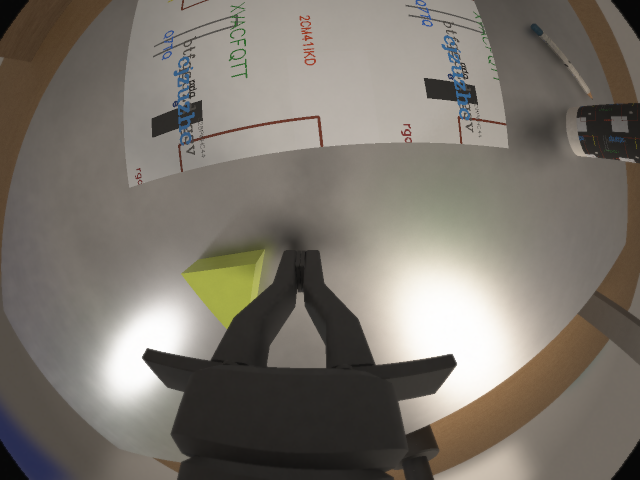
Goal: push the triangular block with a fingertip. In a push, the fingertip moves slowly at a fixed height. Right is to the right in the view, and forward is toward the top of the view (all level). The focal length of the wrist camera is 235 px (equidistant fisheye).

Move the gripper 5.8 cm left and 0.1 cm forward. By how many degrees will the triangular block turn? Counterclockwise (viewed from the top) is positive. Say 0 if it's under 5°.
66
